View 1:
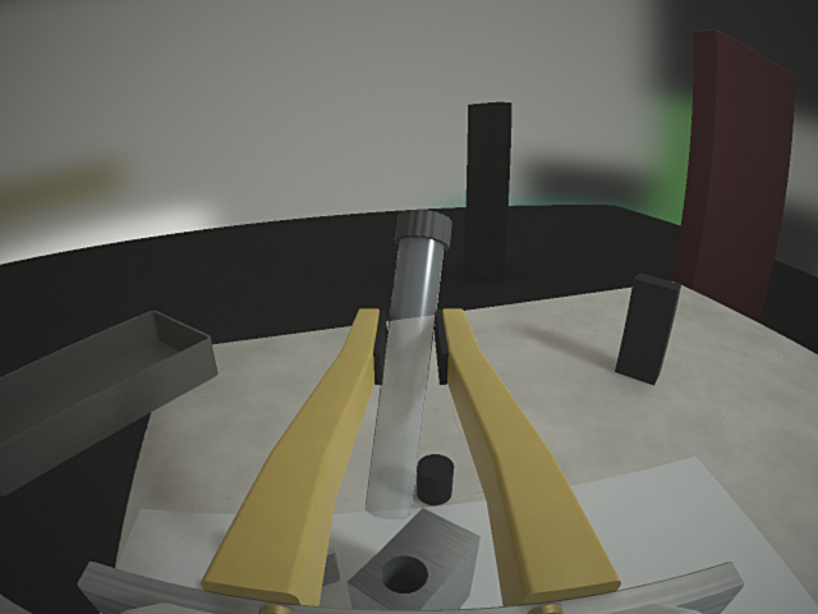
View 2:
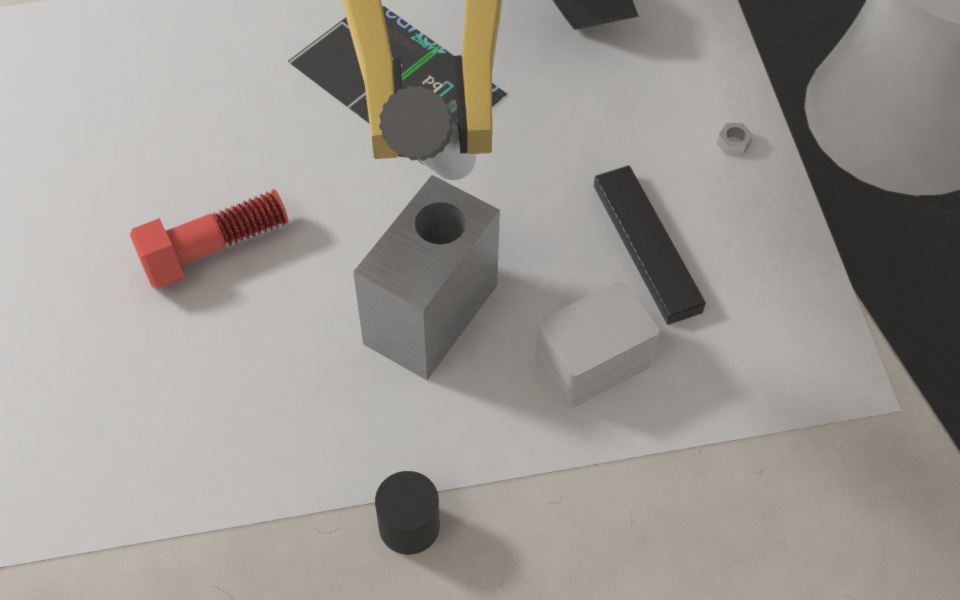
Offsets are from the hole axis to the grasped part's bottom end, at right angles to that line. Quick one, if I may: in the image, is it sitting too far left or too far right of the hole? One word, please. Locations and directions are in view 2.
right

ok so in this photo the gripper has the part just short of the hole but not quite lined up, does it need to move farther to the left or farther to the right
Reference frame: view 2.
farther to the left

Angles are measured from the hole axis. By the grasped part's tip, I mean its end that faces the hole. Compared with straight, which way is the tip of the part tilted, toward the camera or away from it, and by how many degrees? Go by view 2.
Away from the camera, 32°

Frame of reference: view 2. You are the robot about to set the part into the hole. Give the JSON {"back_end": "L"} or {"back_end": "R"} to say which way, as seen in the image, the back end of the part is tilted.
{"back_end": "L"}

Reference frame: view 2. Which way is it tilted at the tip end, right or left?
right

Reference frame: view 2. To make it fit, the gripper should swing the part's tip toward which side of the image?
Left
